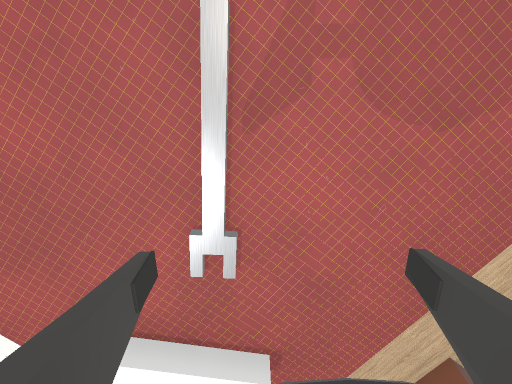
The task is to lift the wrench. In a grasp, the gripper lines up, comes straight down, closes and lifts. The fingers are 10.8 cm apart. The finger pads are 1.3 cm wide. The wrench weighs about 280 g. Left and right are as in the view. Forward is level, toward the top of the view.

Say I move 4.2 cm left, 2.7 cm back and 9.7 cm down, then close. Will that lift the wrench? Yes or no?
Yes

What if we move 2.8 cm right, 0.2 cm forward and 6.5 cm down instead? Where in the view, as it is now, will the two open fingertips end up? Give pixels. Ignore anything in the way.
(232, 203) and (403, 201)

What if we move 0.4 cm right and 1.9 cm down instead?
(177, 241) and (397, 239)

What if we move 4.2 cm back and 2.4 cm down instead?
(178, 304) and (372, 302)

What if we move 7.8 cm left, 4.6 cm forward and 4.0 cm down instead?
(18, 140) and (230, 138)

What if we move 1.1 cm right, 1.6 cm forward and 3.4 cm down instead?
(194, 200) and (402, 198)

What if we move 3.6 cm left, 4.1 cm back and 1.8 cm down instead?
(108, 310) and (310, 308)

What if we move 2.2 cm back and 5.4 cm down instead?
(187, 244) and (360, 243)

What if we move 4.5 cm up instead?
(108, 349) and (479, 346)
